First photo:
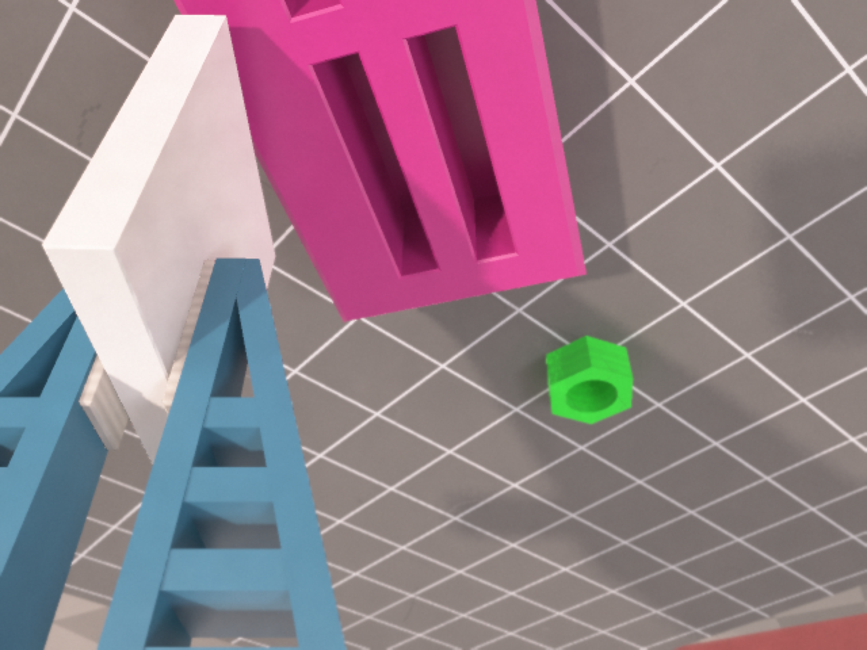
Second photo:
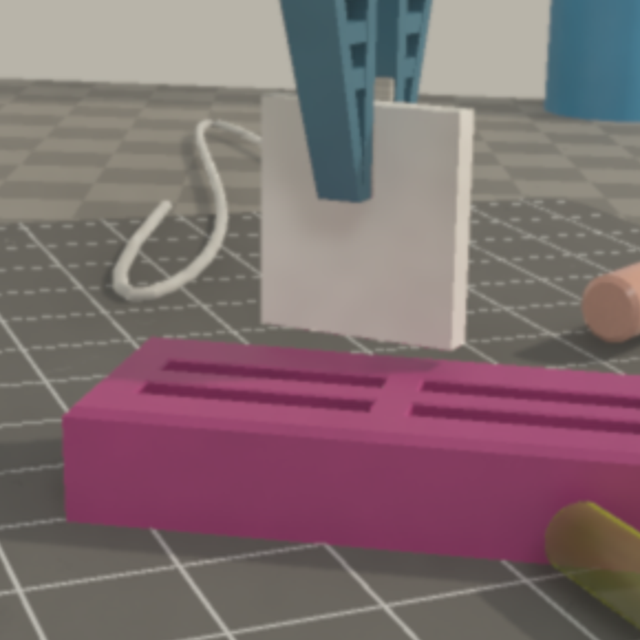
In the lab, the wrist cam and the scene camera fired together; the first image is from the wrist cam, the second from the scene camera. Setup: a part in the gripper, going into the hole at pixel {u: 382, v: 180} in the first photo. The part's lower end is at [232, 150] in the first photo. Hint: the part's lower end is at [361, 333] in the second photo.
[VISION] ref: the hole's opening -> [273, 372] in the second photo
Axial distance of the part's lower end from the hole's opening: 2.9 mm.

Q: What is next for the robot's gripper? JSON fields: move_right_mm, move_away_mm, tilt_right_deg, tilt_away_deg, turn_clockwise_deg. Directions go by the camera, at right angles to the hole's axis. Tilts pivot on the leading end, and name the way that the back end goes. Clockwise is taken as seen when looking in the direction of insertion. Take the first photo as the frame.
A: {"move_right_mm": 19.7, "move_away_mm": 0.9, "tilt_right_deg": 1, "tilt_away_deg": -1, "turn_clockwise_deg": -16}
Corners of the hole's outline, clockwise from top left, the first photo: [311, 66], [358, 54], [438, 270], [401, 277]
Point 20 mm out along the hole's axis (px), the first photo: [373, 279]
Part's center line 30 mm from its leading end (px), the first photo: [169, 322]
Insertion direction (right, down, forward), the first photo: [0.01, -0.72, 0.69]
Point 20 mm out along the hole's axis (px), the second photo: [274, 251]
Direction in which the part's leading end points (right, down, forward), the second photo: [-0.04, 0.95, 0.29]
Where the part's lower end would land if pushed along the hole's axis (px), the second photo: [361, 350]
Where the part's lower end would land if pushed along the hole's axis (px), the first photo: [236, 138]
